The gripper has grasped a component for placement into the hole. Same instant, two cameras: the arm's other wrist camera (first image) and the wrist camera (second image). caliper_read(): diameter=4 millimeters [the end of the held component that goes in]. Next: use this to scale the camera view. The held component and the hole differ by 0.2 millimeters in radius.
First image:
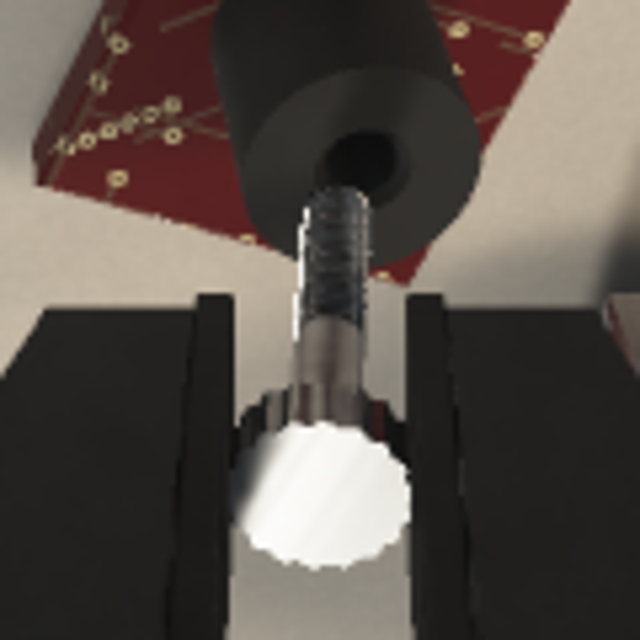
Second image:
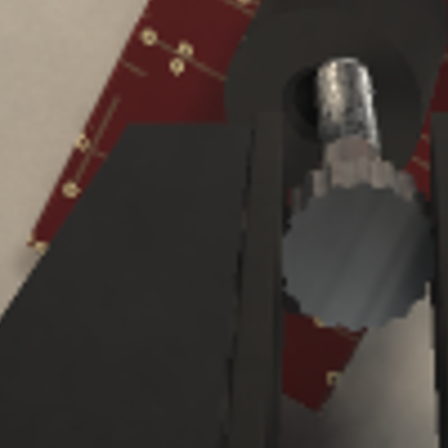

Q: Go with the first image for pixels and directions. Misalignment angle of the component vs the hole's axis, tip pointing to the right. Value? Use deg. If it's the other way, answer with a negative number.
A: 13
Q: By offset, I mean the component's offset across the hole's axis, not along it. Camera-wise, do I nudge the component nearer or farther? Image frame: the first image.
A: nearer
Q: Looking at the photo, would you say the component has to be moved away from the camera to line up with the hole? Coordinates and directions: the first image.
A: No
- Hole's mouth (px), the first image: (363, 170)
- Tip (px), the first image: (337, 210)
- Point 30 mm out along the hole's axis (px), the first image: (491, 581)
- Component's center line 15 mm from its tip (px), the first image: (325, 401)
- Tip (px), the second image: (343, 81)
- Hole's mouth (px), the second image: (322, 105)
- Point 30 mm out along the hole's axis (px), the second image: (214, 375)
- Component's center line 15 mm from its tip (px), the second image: (353, 198)
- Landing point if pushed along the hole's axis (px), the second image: (345, 78)
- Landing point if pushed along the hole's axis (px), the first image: (336, 204)
